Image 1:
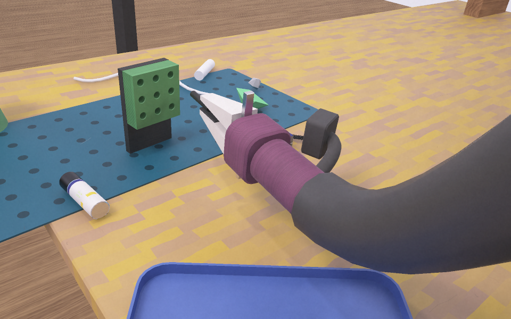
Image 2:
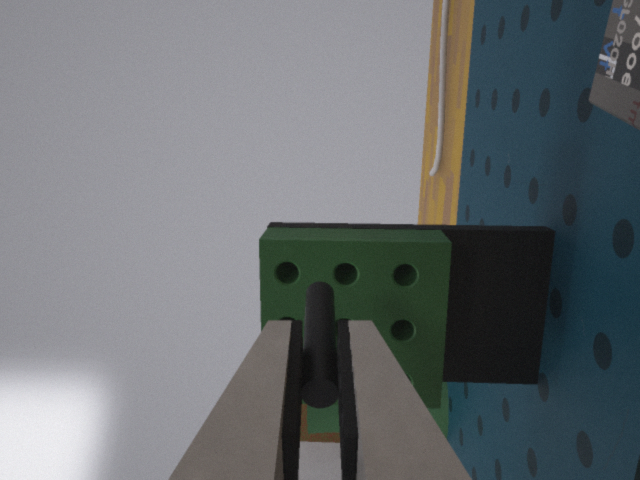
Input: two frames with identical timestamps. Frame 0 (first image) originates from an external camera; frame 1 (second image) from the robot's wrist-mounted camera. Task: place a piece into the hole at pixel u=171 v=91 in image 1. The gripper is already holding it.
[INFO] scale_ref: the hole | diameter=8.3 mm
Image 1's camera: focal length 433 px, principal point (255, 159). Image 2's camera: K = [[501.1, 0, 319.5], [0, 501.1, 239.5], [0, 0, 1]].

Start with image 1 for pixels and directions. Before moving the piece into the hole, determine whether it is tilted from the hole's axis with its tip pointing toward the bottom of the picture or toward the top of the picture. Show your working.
Tip at (193, 93)
10 mm back along its center line: (197, 97)
If it were straight, that would be at (198, 96)
The difference has a component of 1.4 px toward the bottom of the picture
At about 0.86 px/mm, that's 1.4 / 0.86 = 1.6 mm
Its rear end leans asin(1.6 / 10) = 9° that way, so its tip points toward the top of the picture
Answer: Up

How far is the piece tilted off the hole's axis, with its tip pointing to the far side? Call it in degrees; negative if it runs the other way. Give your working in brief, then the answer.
Tip at (193, 93)
10 mm back along its center line: (197, 97)
If it were straight, that would be at (198, 96)
The difference has a component of 0.8 px to the near side
At about 0.61 px/mm, that's 0.8 / 0.61 = 1.3 mm
Its rear end leans asin(1.3 / 10) = 7° that way, so its tip points to the far side
Answer: 7

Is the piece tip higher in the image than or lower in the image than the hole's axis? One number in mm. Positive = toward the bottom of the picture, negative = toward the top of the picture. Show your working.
Tip at (193, 93), hole at (171, 91)
Gap along the axis ≈ 35.6 mm
Pushed straight in, it lands at (174, 84)
Its miss has a component of 7.4 px toward the top of the picture
Scale that way ≈ 0.81 px/mm
Offset = 7.4 / 0.81 = 9.1 mm
Answer: -9.1

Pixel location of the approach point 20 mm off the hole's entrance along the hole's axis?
(181, 96)

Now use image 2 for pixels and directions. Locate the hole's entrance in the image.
(345, 274)

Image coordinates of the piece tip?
(320, 293)

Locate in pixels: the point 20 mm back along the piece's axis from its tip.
(320, 335)

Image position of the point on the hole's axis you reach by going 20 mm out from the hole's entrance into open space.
(345, 293)

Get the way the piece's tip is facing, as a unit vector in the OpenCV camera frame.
[0.00, -0.42, 0.91]

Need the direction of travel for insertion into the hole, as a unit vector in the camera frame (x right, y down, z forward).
[0.05, -0.23, 0.97]

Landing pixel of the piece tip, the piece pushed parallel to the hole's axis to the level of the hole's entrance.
(325, 260)
